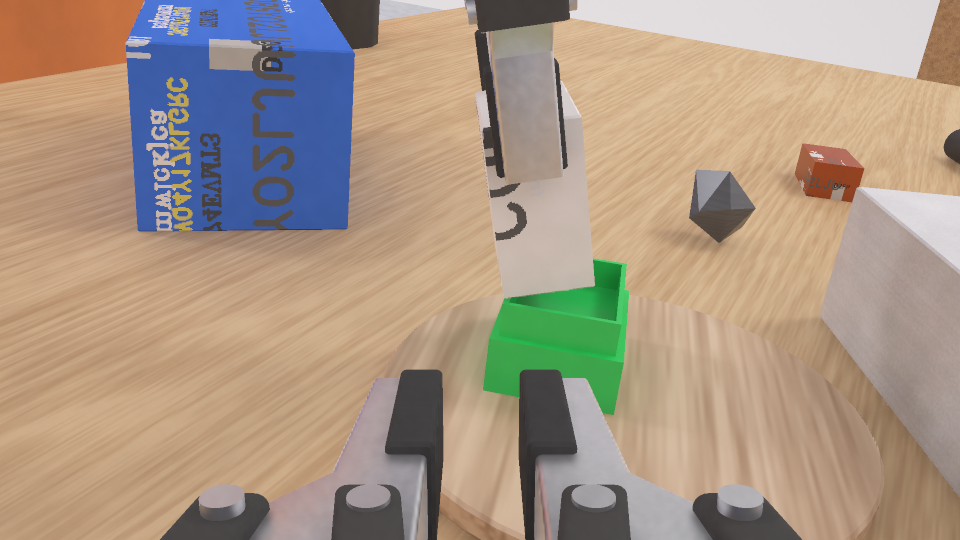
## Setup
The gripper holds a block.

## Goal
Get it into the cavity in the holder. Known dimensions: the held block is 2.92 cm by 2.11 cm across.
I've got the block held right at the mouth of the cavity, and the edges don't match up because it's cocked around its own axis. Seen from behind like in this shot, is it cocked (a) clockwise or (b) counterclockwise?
b
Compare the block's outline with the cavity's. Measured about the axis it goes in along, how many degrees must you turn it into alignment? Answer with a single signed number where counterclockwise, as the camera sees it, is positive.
-14 degrees
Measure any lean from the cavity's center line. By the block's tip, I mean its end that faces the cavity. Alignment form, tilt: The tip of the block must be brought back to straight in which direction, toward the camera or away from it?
The tip must be brought back 4° toward the camera.
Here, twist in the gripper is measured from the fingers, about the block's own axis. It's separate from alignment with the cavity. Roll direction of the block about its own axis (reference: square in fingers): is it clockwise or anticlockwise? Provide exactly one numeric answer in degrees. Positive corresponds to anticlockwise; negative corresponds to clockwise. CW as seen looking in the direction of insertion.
0
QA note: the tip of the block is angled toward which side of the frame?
Right
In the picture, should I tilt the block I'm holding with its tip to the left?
Yes
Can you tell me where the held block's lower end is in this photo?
(542, 265)
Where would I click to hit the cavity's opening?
(569, 282)
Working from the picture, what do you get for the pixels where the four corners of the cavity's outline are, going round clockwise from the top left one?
(528, 249), (621, 264), (616, 321), (509, 302)
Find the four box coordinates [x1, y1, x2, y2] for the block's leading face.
[497, 236, 592, 298]
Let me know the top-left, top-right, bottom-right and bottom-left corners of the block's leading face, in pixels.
(497, 246), (573, 236), (592, 286), (506, 298)
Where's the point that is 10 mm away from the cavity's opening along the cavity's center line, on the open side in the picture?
(574, 244)
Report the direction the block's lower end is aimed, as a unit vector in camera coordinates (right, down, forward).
[0.13, 0.89, 0.44]
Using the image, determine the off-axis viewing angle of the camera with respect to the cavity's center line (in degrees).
65°
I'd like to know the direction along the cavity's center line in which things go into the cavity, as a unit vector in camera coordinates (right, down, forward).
[-0.10, 0.91, 0.40]
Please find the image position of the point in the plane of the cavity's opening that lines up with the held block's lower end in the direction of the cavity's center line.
(540, 276)
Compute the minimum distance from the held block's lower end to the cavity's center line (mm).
7 mm
